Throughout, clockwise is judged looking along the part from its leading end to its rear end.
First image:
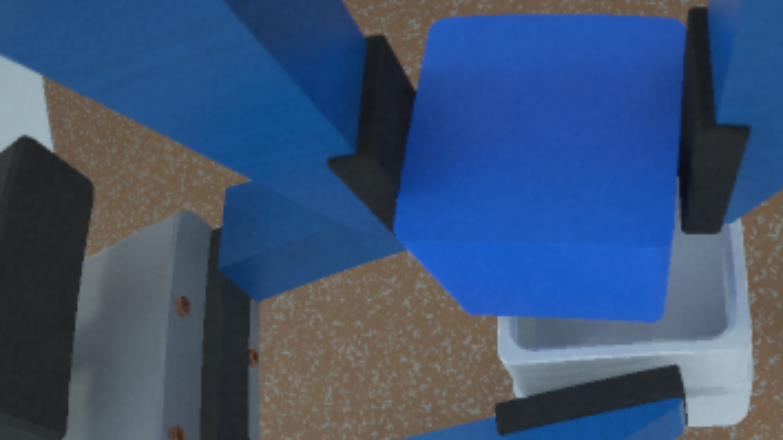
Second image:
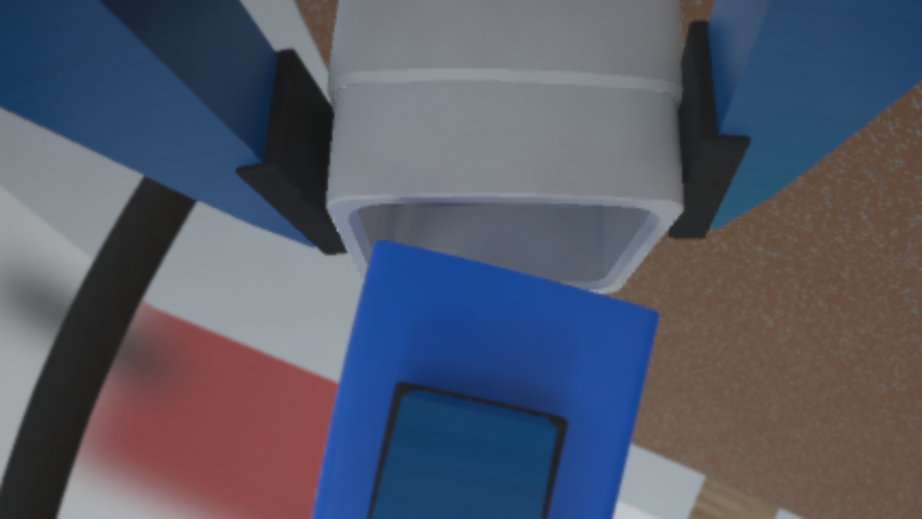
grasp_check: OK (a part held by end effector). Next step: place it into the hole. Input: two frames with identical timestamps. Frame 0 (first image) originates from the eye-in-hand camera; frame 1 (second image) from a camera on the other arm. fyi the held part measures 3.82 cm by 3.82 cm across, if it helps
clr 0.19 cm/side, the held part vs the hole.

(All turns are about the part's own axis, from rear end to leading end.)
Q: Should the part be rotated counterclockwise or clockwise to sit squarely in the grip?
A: clockwise
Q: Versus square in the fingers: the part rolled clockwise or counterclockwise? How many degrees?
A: 6 deg counterclockwise
